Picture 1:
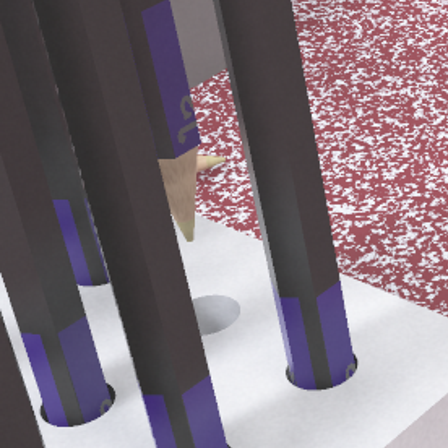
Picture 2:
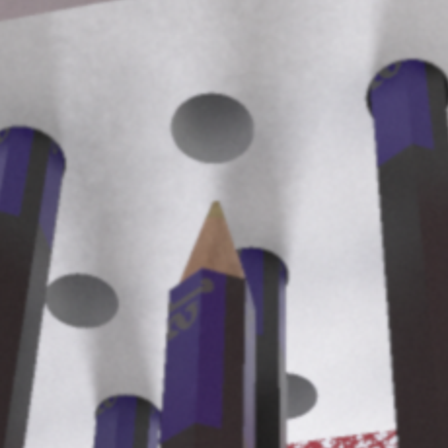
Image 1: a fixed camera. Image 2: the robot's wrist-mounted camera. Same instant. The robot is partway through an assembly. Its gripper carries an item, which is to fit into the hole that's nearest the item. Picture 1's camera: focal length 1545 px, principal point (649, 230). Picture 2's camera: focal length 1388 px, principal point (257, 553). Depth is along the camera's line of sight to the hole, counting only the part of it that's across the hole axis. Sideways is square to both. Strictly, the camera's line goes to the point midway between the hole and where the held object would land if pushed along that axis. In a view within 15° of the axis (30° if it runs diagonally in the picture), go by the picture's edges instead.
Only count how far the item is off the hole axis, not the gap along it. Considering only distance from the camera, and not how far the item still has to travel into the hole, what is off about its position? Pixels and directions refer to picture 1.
It is too close to the camera
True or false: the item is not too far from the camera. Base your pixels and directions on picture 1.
True
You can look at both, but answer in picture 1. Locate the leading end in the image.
(190, 240)
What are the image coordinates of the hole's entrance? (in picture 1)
(205, 315)
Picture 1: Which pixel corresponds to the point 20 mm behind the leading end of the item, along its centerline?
(163, 125)
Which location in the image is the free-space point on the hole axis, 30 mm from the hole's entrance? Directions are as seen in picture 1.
(166, 151)
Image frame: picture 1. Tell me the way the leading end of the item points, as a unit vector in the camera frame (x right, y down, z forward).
[0.03, 0.83, 0.56]
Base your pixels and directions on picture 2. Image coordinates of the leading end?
(216, 203)
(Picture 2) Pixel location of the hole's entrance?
(212, 129)
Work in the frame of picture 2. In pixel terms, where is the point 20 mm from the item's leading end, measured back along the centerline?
(211, 319)
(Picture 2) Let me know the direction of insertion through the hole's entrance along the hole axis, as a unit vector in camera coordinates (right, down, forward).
[0.01, -0.80, 0.60]
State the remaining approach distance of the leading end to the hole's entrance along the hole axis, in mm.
15 mm
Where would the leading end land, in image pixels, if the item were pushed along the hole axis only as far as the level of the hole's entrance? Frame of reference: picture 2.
(218, 129)
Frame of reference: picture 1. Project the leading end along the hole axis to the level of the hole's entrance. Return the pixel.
(208, 317)
